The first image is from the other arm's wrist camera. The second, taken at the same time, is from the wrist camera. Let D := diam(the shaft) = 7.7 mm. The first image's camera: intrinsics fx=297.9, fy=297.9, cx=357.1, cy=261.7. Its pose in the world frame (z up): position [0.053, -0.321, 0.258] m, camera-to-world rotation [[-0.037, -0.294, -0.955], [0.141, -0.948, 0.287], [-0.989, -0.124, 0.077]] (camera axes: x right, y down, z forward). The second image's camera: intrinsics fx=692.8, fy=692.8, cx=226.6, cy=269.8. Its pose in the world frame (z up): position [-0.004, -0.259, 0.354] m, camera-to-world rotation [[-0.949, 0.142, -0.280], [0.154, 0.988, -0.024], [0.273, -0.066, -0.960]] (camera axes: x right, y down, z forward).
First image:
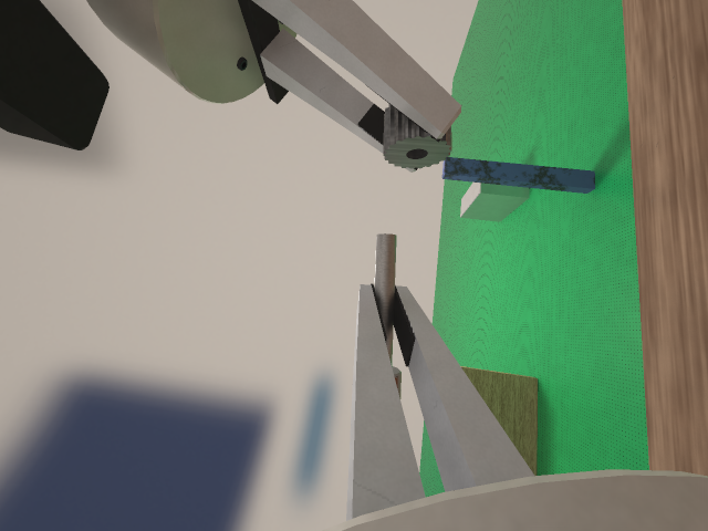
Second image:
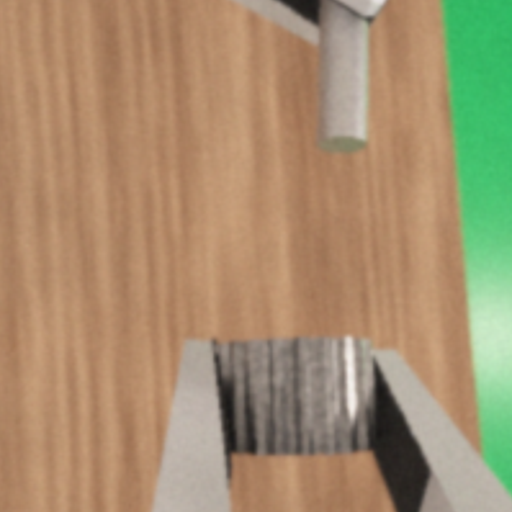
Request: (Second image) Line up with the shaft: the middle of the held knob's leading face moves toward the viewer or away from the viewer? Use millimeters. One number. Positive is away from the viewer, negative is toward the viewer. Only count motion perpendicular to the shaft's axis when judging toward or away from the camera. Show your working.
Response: The second image: leading end at x=292, y=344, shaft at x=341, y=145
The first image: leading end at x=416, y=154, shaft at x=386, y=235
Let g be the gap along the axis, d the offset away from the second image's camera, and s the offset to the right in the second image
s ≈ -7.0 mm
In the second image it looks 31.3 mm out along the axis: 0.94 g + 0.34 d + 0.01 s = 31.3
In the first image it looks 10.2 mm across the axis (right is positive): 0.91 d - 0.41 s = 10.2
Solving: g = 30.5 mm, d = 8.1 mm
=> -8.1
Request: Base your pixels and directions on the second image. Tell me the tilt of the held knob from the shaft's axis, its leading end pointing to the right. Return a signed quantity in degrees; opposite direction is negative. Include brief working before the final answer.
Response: Leading end at x=292, y=344
10 mm back along its center line: x=294, y=407
If it were straight, that would be at x=290, y=407
The difference has a component of 4.1 px to the right
At about 6.37 px/mm, that's 4.1 / 6.37 = 0.6 mm
Its tail end leans asin(0.6 / 10) = 3° that way, so its leading end points to the left
=> -3
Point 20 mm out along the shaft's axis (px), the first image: x=388, y=184
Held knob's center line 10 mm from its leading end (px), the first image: x=416, y=129
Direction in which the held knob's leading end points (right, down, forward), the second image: [-0.02, -0.98, 0.18]
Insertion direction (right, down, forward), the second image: [0.04, -0.98, 0.17]
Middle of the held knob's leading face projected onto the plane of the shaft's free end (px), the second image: x=297, y=161
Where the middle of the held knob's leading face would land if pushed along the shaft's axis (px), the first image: x=414, y=234
